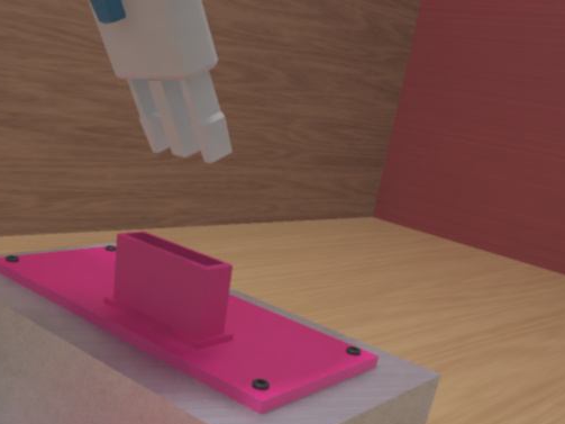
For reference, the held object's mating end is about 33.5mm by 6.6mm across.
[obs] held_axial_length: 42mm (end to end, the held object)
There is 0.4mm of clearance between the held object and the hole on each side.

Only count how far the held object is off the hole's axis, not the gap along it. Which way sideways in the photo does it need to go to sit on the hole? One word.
left
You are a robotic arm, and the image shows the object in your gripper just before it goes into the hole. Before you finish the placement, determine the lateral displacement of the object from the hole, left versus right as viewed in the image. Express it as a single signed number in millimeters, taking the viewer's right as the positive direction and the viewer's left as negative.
+2.2 mm
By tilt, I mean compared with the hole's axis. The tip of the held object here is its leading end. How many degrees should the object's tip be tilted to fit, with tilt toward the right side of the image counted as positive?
-24°
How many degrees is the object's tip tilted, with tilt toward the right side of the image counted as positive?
24°
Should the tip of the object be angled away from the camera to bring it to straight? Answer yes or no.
no
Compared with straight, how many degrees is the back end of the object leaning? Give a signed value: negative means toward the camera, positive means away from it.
-10°
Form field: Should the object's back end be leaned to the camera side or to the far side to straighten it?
The back end should be leaned 10° to the far side.
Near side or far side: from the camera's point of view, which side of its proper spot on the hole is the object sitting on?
Near side
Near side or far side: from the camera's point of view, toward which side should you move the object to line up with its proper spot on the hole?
Far side
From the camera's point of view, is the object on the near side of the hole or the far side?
The near side.
